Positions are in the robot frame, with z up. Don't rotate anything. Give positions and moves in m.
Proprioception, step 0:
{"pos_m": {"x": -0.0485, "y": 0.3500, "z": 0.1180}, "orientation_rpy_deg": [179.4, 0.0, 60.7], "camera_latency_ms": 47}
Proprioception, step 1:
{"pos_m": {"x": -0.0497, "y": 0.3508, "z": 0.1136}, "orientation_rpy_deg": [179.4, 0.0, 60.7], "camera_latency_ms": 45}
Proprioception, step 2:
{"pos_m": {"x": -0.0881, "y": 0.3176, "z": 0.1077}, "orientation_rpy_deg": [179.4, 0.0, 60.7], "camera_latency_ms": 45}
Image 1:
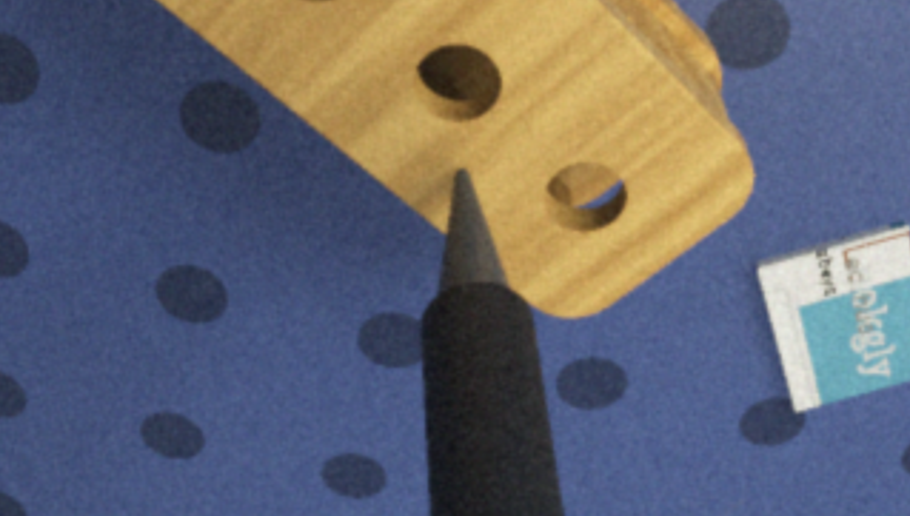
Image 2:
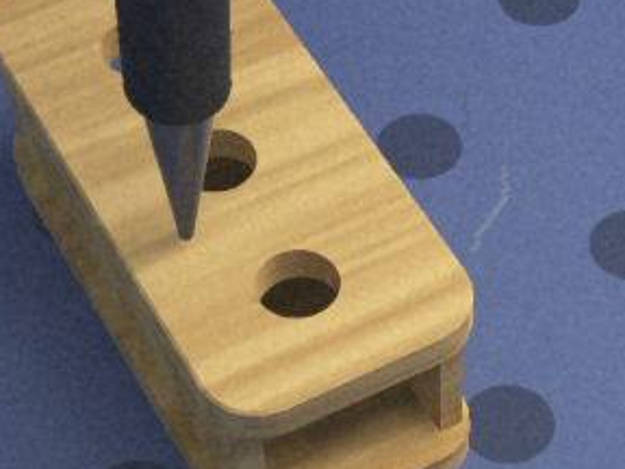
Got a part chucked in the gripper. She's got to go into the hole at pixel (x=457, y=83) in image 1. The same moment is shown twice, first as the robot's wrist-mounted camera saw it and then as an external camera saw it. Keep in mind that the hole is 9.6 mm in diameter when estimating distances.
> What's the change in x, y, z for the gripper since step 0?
{"x": -0.0396, "y": -0.0324, "z": -0.0103}
